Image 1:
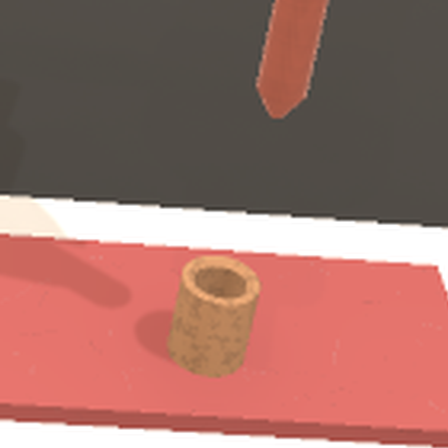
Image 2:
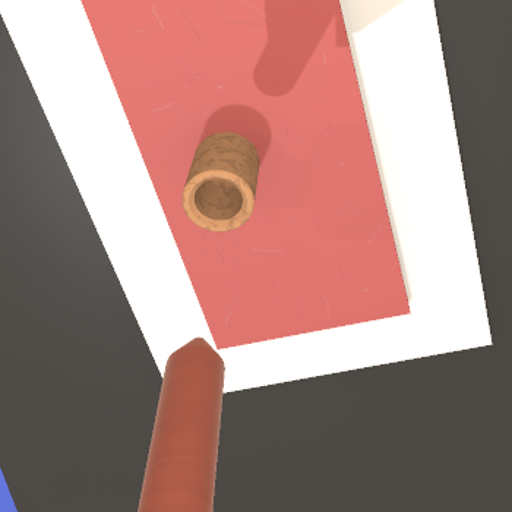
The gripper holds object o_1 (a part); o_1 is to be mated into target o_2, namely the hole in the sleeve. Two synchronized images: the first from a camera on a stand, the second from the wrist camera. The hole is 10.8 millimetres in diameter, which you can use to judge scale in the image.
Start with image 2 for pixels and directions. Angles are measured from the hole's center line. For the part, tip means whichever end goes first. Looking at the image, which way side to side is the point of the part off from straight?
Left
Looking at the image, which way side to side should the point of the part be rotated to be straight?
Right
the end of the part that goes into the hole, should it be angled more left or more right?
right
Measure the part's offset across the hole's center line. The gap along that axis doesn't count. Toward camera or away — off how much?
3.0 mm away from the camera.
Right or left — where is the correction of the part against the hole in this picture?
Left
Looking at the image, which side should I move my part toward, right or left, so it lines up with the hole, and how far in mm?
Left, 1.9 mm
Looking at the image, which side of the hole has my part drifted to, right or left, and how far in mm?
Right, 1.9 mm
